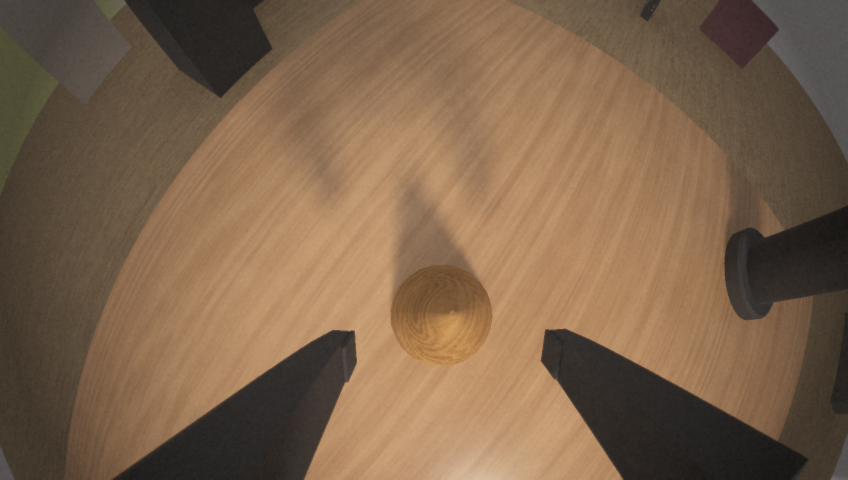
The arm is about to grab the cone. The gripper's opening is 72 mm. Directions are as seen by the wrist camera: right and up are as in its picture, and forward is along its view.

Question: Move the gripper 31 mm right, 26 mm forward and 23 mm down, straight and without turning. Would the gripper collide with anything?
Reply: No.
